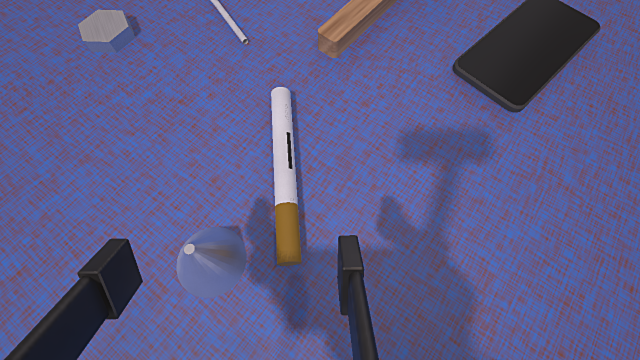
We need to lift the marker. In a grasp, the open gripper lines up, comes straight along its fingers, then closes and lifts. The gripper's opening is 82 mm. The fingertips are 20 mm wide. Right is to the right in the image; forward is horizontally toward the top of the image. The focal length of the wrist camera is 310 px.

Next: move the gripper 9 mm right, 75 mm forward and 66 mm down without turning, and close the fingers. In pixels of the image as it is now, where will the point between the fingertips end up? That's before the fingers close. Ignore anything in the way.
[284, 165]

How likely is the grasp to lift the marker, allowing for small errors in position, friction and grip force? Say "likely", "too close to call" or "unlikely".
too close to call

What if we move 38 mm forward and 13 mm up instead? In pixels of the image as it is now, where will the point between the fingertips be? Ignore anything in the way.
[239, 163]

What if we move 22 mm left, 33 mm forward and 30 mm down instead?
[215, 206]
